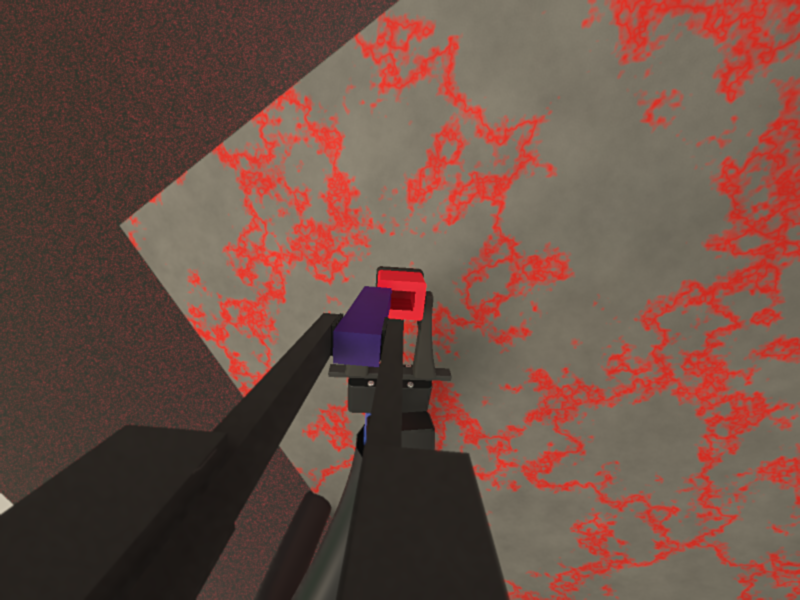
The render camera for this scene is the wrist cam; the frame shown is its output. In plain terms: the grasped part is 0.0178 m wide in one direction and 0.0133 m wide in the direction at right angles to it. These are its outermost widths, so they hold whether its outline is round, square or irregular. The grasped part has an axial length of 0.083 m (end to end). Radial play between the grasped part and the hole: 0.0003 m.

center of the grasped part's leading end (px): (377, 296)
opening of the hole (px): (400, 300)
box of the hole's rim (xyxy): [386, 290, 415, 311]
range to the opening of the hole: 19.3 cm
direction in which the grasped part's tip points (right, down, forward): [0.02, -0.25, 0.97]
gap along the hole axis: 2 mm
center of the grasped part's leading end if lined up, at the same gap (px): (401, 301)
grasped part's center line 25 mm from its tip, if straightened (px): (376, 312)
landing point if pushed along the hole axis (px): (377, 295)
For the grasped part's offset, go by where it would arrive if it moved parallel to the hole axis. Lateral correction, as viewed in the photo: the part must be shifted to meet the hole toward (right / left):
Right
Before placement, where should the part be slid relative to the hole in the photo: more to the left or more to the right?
It should be slid more to the right.
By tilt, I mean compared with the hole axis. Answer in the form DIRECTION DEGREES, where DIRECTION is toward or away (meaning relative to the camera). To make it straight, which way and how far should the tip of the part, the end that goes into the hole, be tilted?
toward 8
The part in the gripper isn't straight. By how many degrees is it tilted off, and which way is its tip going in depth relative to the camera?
8°, tip away from the camera
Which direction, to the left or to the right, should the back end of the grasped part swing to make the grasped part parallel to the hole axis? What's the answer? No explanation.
right
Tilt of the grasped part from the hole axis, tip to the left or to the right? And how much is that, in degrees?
4 degrees right
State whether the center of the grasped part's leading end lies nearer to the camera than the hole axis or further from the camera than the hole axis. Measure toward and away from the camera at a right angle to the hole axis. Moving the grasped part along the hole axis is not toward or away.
nearer
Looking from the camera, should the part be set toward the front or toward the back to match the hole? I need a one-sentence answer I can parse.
It should be set toward the back.
